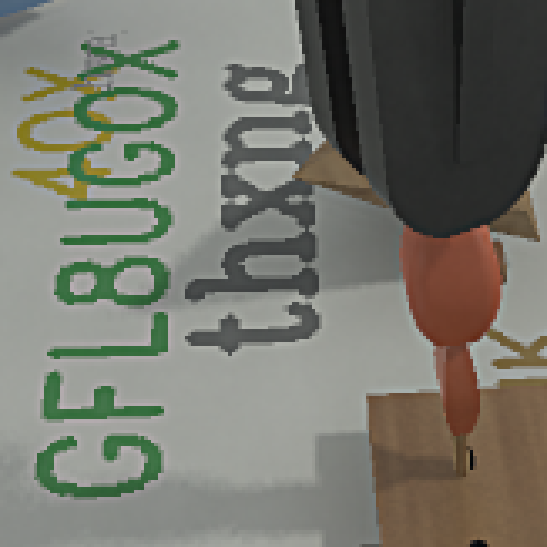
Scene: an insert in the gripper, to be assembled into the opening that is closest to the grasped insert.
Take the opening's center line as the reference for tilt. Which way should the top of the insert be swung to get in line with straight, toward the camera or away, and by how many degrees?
Toward the camera, 4°
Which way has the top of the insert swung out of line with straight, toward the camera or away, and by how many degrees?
Away from the camera, 4°
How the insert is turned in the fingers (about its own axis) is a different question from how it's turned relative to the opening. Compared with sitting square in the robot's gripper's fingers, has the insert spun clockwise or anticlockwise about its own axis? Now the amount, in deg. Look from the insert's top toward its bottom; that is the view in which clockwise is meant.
Can't tell exactly from this view: probably between 44 degrees clockwise and 8 degrees clockwise. A closer look or another angle would help.
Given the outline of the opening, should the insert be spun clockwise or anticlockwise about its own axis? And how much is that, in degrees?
Unclear from this view: somewhere between 13 degrees clockwise and 23 degrees anticlockwise. A closer look or another angle would help.
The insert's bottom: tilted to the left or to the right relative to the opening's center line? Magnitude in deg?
3 degrees right
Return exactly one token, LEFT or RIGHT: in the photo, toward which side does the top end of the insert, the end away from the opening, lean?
LEFT
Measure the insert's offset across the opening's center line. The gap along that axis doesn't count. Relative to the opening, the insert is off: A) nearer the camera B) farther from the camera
A
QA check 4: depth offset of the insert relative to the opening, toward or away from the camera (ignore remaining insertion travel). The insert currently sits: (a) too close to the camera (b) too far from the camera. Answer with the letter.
a
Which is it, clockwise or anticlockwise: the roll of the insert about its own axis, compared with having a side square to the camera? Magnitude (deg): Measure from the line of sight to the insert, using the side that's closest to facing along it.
Unclear from this view: probably between 20 degrees clockwise and 16 degrees anticlockwise. I'd look again from closer, or from another side.
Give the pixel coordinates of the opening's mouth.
[464, 458]
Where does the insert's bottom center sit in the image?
[461, 466]
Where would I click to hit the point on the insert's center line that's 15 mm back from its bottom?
[455, 356]
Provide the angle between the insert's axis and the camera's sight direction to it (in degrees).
51
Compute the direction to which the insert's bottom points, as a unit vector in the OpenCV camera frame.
[0.01, 0.70, 0.71]
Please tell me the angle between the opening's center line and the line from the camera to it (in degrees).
47
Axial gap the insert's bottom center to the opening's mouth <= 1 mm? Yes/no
yes
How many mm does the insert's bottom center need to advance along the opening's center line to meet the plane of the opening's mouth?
0 mm
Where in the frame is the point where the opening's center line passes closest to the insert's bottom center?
[465, 456]
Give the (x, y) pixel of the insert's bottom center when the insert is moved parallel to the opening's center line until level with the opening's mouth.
[461, 468]
